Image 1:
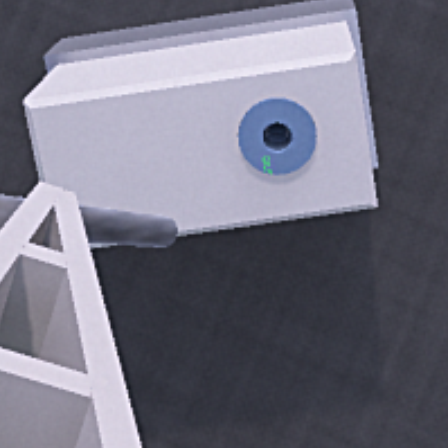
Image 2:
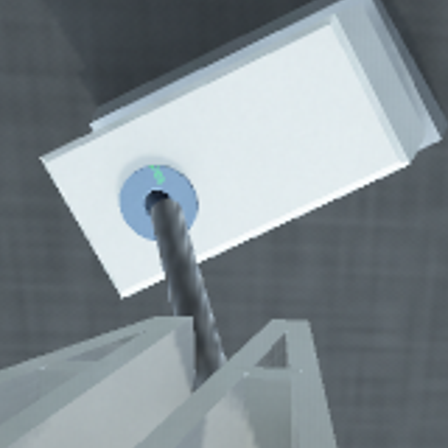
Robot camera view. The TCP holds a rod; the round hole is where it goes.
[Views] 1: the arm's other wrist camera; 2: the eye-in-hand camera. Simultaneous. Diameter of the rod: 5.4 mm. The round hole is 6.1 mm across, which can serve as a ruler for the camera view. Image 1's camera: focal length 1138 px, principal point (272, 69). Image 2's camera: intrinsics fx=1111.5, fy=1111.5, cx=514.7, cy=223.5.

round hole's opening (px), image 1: (277, 137)
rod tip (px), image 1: (164, 231)
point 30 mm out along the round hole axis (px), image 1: (276, 180)
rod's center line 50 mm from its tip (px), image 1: (15, 217)
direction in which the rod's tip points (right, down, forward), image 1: [0.31, 0.17, 0.94]
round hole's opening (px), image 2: (157, 204)
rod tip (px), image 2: (166, 212)
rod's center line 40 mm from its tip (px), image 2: (200, 343)
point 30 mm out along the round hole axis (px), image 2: (105, 240)
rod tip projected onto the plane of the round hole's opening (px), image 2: (235, 160)
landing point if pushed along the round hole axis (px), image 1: (186, 156)
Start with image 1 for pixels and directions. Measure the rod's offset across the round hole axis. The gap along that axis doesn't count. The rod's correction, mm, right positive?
18.4 mm
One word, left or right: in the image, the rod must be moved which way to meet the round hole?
right
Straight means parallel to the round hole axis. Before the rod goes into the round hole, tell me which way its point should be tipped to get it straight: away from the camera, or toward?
Toward
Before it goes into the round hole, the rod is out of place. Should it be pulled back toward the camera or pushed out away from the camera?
Pulled back
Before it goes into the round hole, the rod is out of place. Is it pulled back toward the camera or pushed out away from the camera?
Pushed out
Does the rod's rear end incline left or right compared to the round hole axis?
left
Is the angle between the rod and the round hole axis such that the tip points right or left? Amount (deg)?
right, 21°
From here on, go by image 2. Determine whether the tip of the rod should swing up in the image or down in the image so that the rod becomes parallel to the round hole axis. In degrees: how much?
down, 15°
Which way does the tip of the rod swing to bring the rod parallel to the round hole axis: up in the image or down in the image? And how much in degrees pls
down, 15°
